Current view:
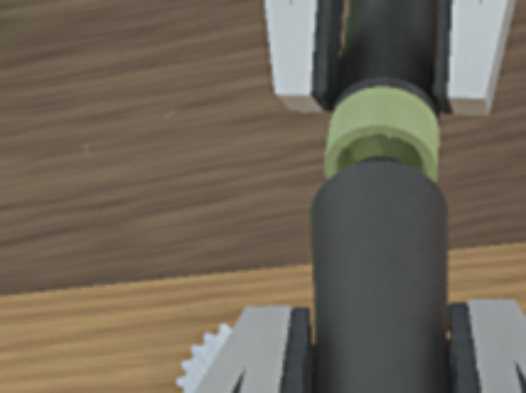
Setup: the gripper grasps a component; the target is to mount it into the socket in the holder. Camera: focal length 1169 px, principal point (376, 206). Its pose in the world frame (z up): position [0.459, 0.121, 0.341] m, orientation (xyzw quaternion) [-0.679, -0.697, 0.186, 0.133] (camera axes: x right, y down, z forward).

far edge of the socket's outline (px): (377, 202)
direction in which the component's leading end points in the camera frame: [-0.01, -0.58, 0.81]
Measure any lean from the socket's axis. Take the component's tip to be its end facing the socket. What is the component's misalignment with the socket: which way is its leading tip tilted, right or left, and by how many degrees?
Left, 4 degrees
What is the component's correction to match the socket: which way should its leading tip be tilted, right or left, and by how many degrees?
Right, 4 degrees
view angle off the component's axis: 35 degrees
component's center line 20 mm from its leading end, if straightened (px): (366, 318)
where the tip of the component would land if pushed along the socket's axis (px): (380, 170)
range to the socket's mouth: 13.1 cm
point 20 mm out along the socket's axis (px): (368, 298)
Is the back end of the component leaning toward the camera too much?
Yes
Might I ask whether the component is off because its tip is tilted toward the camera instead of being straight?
No
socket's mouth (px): (380, 170)
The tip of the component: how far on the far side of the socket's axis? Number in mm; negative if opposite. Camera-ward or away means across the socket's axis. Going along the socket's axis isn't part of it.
0.0
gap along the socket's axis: 2.7 mm
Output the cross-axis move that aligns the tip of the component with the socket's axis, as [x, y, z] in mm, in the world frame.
[0.0, 0.0, 0.0]
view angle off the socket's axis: 39 degrees
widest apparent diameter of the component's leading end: 72 px
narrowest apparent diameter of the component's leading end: 59 px
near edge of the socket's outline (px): (383, 137)
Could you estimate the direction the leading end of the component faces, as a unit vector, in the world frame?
[-0.88, -0.07, -0.47]
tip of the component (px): (379, 186)
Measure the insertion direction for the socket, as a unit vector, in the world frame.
[-0.92, 0.00, -0.39]
